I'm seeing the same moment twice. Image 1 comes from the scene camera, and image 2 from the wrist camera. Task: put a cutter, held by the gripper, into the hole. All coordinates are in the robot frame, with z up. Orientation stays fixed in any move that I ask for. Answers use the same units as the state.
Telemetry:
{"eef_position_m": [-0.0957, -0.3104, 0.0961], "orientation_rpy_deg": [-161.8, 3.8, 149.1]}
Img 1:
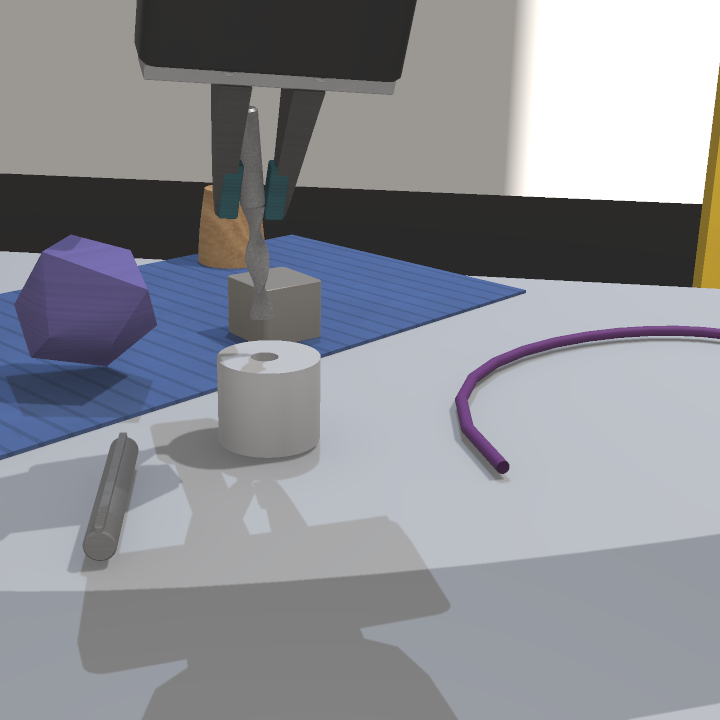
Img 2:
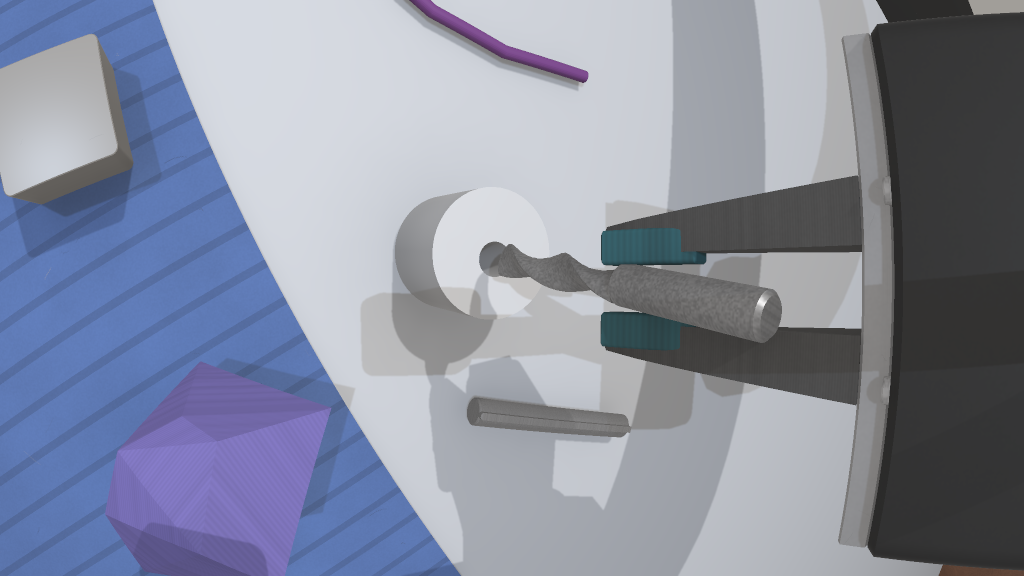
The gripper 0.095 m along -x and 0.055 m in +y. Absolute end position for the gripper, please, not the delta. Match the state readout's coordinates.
[-0.1907, -0.2554, 0.0961]
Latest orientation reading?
[-161.8, 3.8, 149.1]
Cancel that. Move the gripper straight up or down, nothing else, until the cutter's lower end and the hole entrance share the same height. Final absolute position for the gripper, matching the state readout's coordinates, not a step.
[-0.0957, -0.3104, 0.0806]
